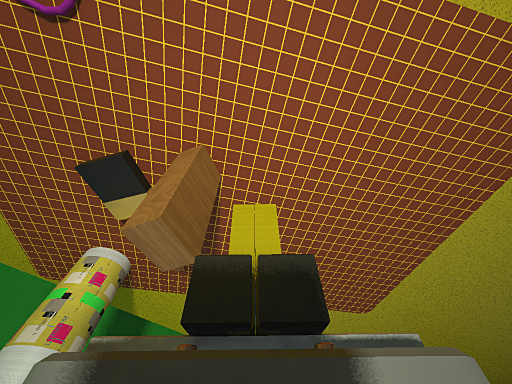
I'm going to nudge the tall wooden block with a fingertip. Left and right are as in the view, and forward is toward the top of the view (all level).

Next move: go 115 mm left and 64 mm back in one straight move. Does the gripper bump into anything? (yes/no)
no
